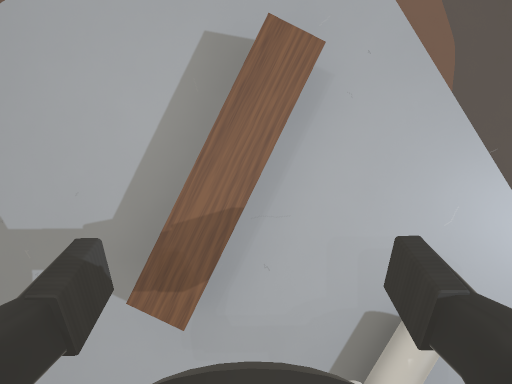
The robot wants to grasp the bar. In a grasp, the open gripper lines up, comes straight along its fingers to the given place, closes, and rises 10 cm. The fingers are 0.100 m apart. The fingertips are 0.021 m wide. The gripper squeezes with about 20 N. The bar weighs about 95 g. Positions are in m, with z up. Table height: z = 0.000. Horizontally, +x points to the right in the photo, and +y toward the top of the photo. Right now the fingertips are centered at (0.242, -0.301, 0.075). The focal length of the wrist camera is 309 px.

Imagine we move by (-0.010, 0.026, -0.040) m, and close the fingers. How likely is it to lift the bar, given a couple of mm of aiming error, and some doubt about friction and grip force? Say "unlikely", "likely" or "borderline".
unlikely

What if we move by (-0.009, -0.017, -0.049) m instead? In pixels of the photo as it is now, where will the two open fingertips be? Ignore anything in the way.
(134, 273) and (327, 271)

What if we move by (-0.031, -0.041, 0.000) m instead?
(19, 380) and (301, 375)

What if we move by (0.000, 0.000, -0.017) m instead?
(127, 254) and (370, 252)

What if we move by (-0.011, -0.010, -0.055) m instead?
(134, 258) and (321, 257)
